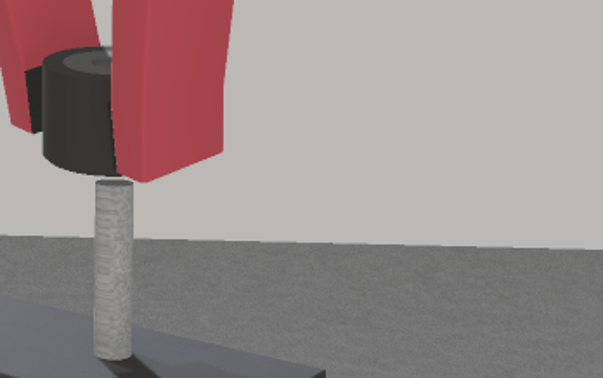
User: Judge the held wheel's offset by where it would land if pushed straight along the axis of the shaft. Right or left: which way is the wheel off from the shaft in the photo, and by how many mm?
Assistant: Left, 1.2 mm

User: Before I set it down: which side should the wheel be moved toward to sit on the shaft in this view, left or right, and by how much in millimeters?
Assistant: Right, 1.2 millimeters

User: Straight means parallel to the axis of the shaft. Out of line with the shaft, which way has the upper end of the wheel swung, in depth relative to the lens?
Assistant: Toward the lens

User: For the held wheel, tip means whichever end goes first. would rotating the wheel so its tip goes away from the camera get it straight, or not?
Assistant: no

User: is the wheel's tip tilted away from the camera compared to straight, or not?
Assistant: yes
